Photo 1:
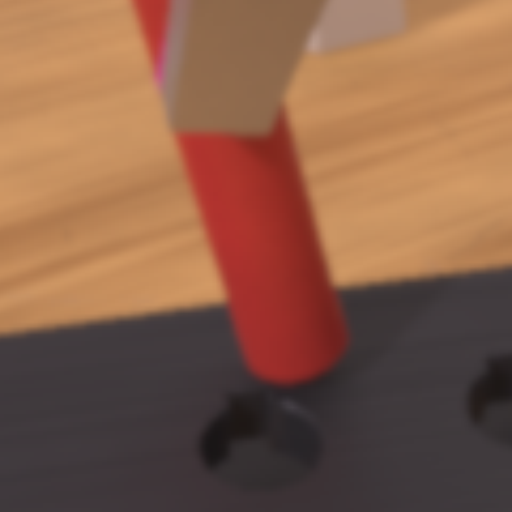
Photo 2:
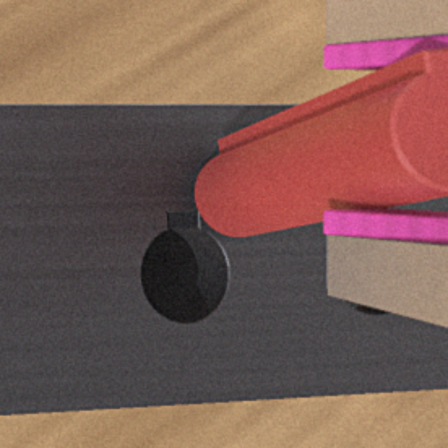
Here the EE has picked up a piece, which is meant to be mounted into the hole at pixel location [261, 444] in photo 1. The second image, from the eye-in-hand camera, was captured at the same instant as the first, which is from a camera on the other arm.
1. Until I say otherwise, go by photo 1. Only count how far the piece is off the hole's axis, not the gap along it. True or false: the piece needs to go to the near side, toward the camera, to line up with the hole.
True
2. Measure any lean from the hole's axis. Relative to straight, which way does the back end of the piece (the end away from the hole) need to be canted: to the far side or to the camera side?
Camera side
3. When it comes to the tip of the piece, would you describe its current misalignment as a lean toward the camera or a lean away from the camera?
Toward
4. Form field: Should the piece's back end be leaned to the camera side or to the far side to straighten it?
The back end should be leaned 2° to the camera side.
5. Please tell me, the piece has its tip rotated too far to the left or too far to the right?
Too far to the right.
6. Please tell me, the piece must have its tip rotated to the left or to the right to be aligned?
To the left.
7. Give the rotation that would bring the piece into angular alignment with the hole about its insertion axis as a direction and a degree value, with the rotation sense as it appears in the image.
clockwise 4 deg
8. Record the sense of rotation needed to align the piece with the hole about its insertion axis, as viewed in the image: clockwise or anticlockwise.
clockwise
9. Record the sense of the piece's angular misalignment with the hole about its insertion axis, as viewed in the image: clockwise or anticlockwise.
anticlockwise
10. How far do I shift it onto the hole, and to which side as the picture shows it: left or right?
3.3 mm to the left
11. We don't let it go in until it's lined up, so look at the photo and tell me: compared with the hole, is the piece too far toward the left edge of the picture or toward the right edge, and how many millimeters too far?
Toward the right edge, 3.3 mm
